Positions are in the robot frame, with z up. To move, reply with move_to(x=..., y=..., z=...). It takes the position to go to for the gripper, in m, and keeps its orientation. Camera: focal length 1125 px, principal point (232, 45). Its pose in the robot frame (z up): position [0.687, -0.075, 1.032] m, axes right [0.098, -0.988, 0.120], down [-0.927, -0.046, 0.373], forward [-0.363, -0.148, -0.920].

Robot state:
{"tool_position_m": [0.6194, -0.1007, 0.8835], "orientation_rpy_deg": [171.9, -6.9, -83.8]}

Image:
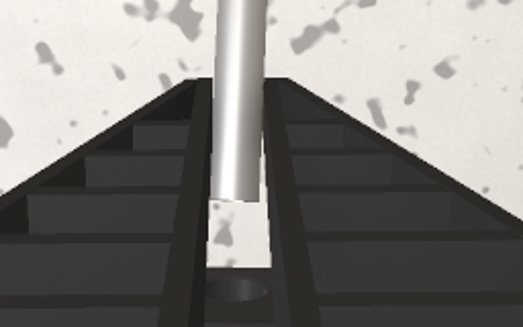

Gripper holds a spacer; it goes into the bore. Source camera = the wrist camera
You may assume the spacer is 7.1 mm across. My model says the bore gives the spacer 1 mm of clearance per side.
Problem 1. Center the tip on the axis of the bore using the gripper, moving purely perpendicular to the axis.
move_to(x=0.6198, y=-0.1005, z=0.8852)
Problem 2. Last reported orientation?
[171.9, -6.9, -83.8]
